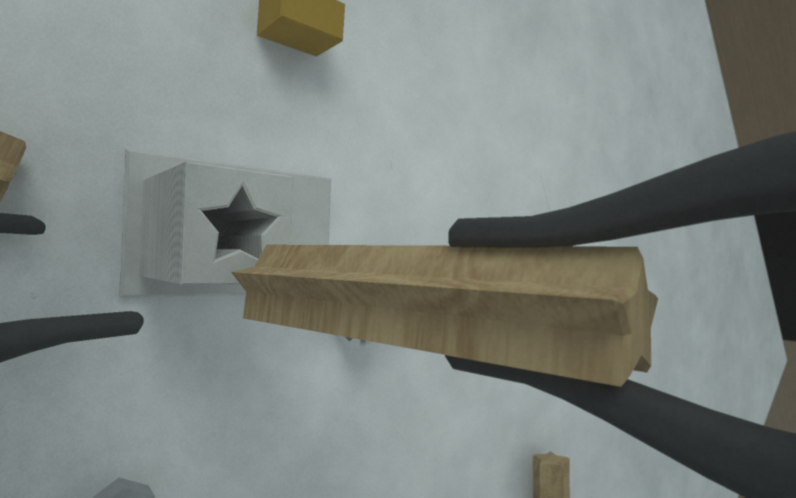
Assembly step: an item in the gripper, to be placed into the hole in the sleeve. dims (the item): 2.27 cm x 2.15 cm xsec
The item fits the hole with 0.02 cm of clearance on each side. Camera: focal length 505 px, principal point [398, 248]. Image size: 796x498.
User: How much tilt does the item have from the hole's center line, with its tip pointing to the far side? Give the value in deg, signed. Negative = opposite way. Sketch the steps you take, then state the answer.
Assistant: Tip at [263, 284]
50 mm back along its center line: [386, 296]
If it were straight, that would be at [356, 297]
The difference has a component of 31.8 px to the far side
At about 3.56 px/mm, that's 31.8 / 3.56 = 8.9 mm
Its back end leans asin(8.9 / 50) = 10° that way, so its tip points to the near side
So: -10
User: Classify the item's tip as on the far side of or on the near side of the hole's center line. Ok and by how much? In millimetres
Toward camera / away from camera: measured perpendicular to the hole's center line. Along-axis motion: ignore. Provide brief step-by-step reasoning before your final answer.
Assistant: Tip at [263, 284], hole at [241, 226]
Gap along the axis ≈ 2.6 mm
Pushed straight in, it lands at [259, 283]
Its miss has a component of 20.5 px to the far side
Scale that way ≈ 3.21 px/mm
Offset = 20.5 / 3.21 = 6.4 mm
So: 6.4 mm to the far side
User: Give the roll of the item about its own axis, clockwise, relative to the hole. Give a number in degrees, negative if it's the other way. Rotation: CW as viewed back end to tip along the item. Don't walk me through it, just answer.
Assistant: 0
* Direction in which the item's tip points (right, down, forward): [-0.75, -0.01, 0.66]
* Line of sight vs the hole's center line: 22 degrees
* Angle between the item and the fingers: 1 degree
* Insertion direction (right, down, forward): [-0.62, -0.01, 0.78]
